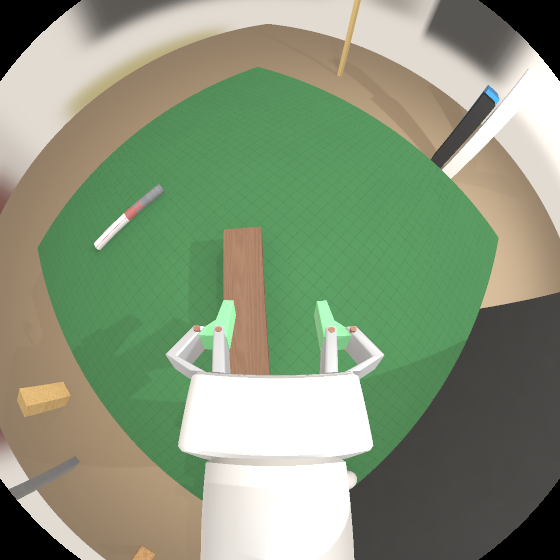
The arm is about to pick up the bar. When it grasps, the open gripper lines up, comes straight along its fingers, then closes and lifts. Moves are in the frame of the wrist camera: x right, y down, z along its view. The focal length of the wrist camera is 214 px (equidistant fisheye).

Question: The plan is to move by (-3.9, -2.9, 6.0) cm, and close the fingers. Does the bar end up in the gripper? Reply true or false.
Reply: true

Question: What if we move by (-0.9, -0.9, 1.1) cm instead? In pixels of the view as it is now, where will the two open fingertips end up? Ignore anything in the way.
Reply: (227, 295) and (302, 295)

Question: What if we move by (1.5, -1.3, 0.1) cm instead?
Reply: (253, 291) and (333, 291)
